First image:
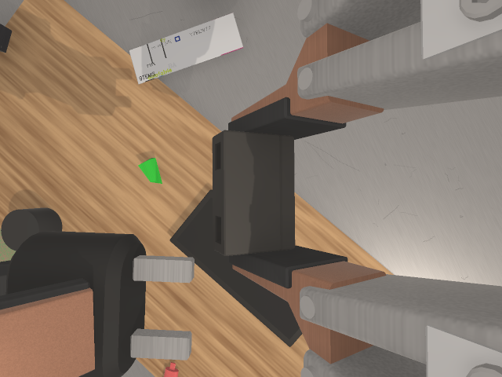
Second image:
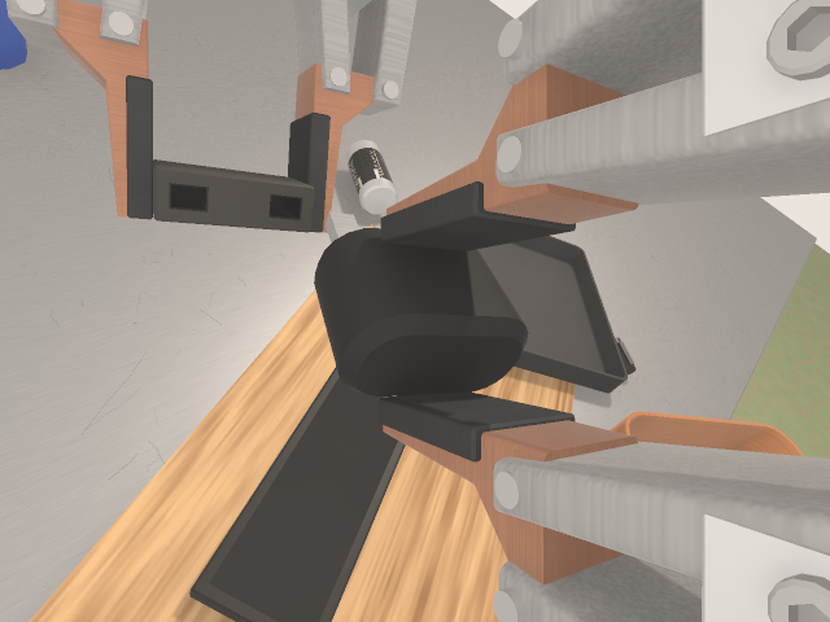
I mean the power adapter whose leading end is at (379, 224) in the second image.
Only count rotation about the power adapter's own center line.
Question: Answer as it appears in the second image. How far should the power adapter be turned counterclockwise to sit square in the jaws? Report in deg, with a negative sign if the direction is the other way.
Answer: 2
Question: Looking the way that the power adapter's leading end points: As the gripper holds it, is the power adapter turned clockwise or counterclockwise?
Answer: Clockwise
